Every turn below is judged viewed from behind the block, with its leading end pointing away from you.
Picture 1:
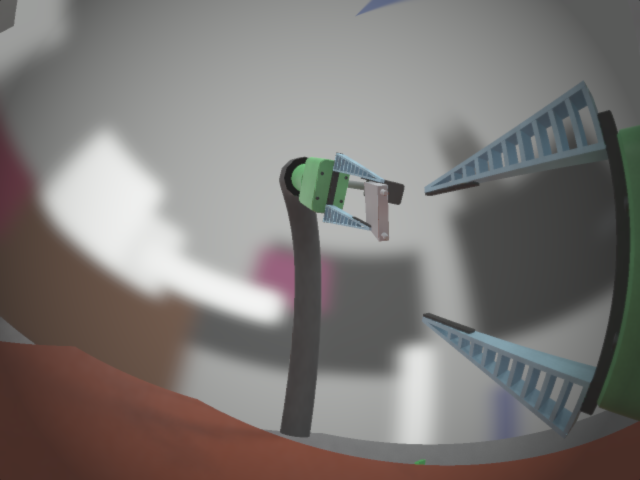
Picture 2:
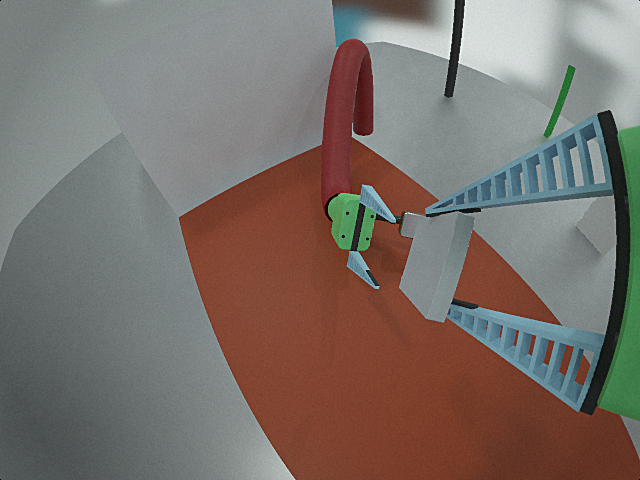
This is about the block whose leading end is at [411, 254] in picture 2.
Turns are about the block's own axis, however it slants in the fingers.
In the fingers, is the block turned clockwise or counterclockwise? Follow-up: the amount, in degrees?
16 degrees clockwise
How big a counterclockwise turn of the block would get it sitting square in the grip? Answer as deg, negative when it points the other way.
+16
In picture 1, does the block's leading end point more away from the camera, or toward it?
toward
